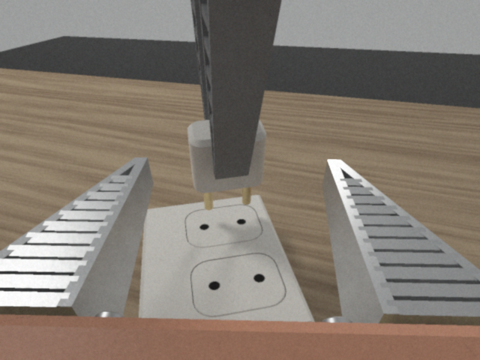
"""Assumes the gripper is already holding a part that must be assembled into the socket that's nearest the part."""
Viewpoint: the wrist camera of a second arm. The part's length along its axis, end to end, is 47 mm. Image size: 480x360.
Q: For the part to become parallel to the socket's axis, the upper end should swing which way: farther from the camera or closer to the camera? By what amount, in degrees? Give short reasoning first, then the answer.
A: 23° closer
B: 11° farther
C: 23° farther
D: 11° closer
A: If it were straight, the part would be seen about 54° from end-on
It's seen about 43° from end-on
Its upper end leans 54 - 43 = 11° closer to the camera, so its lower end points farther from the camera
So: B

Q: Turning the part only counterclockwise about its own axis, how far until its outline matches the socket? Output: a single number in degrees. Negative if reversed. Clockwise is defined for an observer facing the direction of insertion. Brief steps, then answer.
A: Across its lower end, its midline runs from (204, 208) to (250, 201)
Matched to the socket, that would run from (204, 208) to (250, 202)
So it's rolled about 0°
So: 0

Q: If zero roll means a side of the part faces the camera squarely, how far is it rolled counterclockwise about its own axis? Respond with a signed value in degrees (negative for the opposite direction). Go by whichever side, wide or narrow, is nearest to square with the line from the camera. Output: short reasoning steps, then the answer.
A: Across its lower end, its midline runs from (204, 208) to (250, 201)
Square to the camera, that would run from (204, 205) to (250, 204)
So it's rolled about 9° counterclockwise
So: +9

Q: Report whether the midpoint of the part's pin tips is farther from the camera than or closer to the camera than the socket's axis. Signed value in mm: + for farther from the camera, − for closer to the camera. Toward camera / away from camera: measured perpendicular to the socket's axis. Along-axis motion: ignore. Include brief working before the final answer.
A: Lower end at (227, 205), socket at (223, 224)
Gap along the axis ≈ 9.4 mm
Pushed straight in, it lands at (228, 219)
Its miss has a component of 4.1 px farther from the camera
Scale that way ≈ 1.23 px/mm
Offset = 4.1 / 1.23 = 3.3 mm
So: +3.3
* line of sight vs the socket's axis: 51°
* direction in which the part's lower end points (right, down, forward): [-0.01, 0.73, 0.68]
